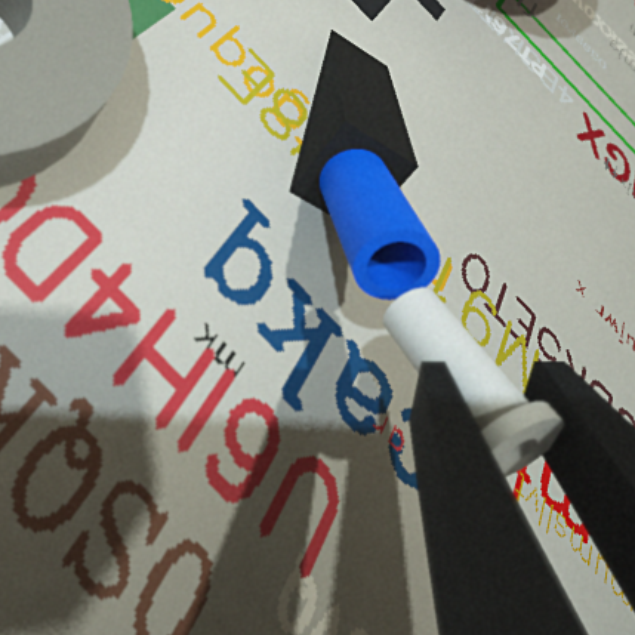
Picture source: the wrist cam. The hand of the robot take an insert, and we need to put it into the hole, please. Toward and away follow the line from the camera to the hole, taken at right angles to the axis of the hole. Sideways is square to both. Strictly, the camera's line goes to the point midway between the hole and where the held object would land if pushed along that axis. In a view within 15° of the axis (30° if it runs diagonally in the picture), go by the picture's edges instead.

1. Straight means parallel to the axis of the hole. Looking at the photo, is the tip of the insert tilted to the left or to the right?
To the left.

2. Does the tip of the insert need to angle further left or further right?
Further right

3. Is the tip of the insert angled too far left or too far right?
Too far left

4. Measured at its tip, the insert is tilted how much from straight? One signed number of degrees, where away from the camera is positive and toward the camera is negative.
-16°

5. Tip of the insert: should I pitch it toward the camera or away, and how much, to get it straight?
Away, 16°

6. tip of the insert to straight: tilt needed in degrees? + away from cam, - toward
+16°

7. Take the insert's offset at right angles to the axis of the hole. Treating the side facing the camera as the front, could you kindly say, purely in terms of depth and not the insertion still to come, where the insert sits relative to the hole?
Behind it
